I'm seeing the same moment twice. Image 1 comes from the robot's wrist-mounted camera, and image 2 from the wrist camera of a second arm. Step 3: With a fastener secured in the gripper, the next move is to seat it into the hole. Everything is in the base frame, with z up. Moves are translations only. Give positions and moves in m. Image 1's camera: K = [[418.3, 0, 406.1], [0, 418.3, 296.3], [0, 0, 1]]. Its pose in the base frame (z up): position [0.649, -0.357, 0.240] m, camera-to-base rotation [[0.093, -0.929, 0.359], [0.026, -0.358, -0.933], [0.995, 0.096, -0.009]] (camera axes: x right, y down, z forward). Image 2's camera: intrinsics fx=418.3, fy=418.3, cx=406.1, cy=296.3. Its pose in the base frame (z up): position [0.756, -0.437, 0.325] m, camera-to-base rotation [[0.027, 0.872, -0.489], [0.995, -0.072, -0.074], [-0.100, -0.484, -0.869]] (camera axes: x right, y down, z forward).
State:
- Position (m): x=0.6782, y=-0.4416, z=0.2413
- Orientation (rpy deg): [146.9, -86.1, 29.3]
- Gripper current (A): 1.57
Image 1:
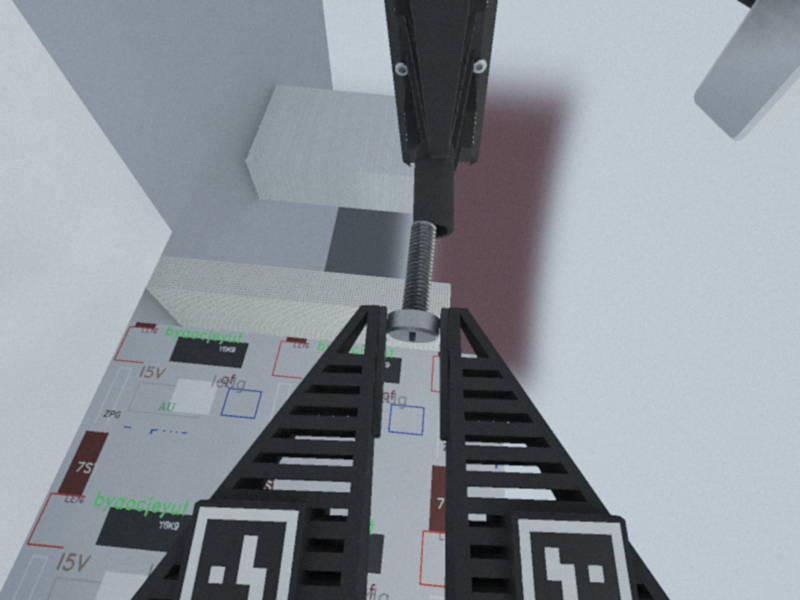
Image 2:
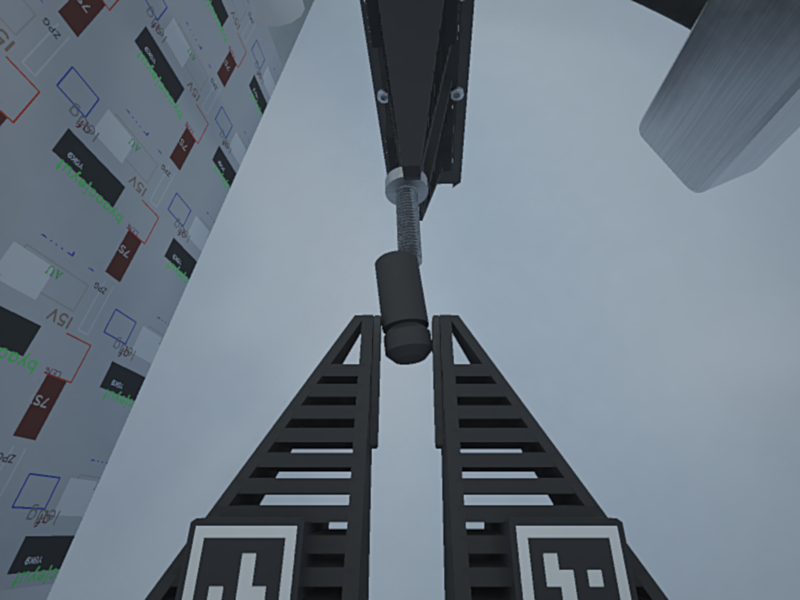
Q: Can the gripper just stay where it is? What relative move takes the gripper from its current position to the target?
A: x=0.0000, y=0.0000, z=0.0000
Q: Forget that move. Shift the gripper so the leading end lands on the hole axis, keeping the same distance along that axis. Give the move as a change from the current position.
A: x=0.0005, y=-0.0031, z=0.0026
